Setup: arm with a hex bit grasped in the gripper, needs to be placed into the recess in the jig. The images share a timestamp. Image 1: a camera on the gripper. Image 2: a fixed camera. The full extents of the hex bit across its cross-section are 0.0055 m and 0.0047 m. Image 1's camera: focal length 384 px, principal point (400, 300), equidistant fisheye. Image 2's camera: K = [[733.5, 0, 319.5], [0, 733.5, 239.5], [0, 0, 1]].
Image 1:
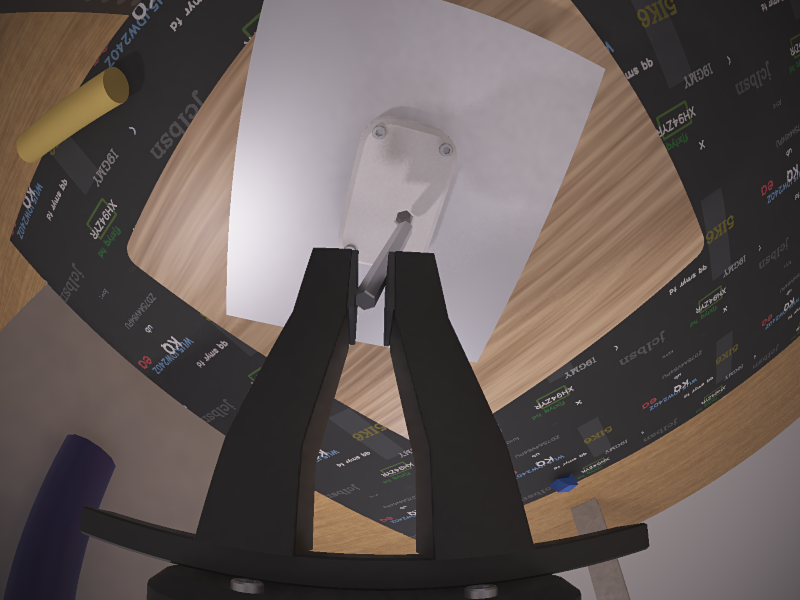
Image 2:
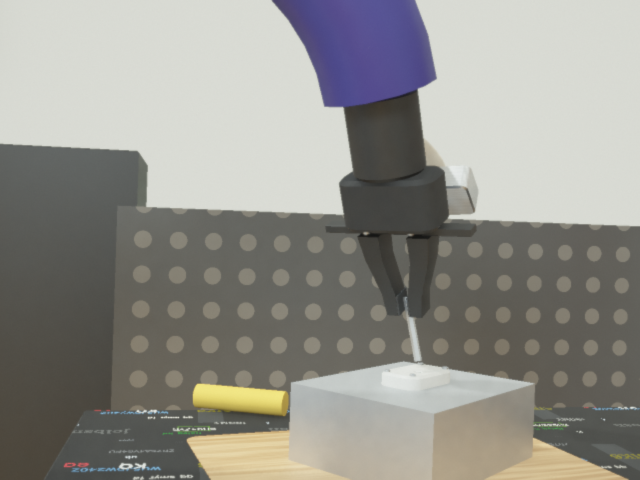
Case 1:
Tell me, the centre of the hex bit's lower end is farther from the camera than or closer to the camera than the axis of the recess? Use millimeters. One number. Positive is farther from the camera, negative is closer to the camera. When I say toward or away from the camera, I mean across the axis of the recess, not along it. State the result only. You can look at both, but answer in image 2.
-0.1
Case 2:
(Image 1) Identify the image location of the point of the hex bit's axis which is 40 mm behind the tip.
(373, 284)
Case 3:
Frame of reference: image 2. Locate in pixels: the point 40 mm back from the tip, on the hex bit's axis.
(408, 307)
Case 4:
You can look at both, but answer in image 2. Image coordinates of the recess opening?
(417, 371)
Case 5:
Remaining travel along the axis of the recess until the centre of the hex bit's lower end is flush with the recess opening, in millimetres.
8.2 mm
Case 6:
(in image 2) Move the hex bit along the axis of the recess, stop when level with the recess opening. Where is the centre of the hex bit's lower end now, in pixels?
(417, 371)
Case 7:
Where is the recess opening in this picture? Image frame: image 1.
(404, 218)
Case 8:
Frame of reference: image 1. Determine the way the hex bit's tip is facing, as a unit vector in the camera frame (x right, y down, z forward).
[0.20, -0.50, 0.84]
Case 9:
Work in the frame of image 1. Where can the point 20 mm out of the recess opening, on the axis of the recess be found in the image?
(407, 243)
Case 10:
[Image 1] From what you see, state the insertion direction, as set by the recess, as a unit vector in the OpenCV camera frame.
[-0.04, -0.56, 0.83]
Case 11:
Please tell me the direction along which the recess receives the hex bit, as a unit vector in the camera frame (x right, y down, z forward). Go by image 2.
[-0.03, 1.00, 0.01]
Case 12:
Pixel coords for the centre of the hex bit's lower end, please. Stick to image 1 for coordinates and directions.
(405, 228)
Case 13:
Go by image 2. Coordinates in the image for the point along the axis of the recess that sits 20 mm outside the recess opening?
(418, 345)
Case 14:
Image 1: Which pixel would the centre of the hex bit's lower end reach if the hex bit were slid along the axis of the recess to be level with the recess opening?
(404, 219)
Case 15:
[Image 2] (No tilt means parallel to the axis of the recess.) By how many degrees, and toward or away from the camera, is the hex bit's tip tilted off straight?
7 degrees, toward the camera.
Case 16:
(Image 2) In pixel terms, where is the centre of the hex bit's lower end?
(418, 360)
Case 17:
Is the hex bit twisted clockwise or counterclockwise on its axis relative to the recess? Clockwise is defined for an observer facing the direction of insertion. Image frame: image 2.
counterclockwise
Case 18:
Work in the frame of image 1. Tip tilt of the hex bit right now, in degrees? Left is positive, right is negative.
-13°
